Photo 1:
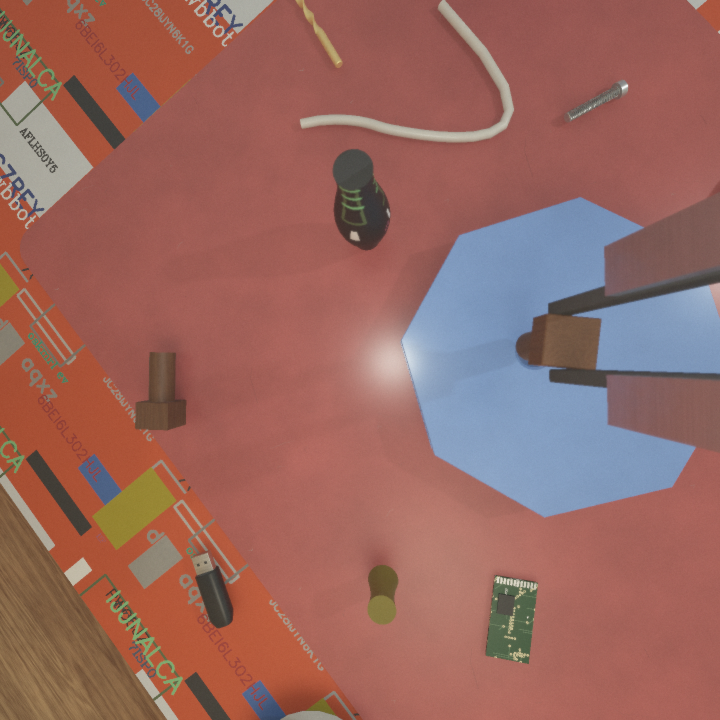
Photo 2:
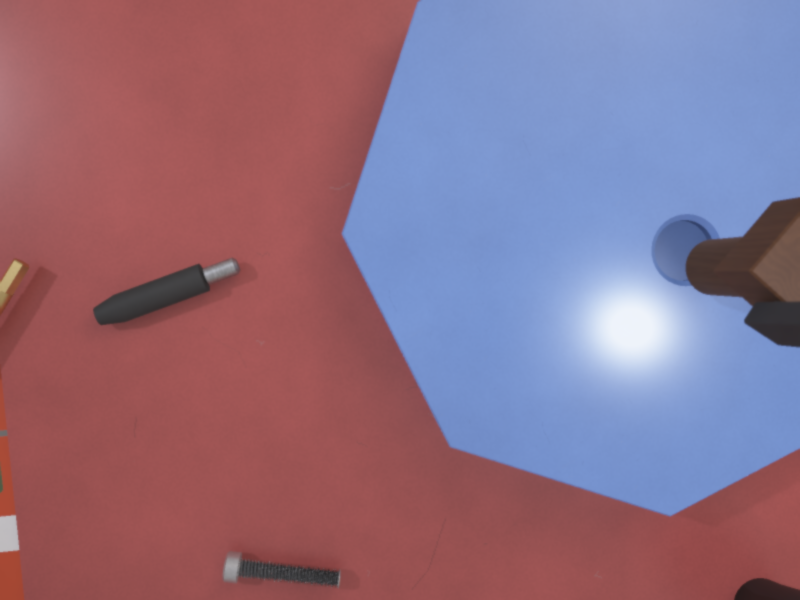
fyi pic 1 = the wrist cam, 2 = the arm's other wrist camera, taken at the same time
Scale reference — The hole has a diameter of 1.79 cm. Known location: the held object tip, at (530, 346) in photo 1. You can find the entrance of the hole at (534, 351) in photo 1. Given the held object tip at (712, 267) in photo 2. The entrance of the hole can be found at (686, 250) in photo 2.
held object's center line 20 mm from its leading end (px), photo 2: (749, 266)
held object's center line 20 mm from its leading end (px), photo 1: (545, 344)
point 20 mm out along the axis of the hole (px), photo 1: (548, 350)
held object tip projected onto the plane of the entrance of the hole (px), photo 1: (524, 347)
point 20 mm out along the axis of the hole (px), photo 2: (719, 248)
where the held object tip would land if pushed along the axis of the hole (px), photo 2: (696, 267)

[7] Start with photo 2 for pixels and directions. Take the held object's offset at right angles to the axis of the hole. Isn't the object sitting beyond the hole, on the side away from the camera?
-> Yes

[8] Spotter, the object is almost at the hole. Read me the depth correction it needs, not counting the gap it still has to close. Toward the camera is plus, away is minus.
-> +2.9 mm

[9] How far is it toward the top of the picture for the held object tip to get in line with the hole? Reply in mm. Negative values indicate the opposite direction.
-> 5.2
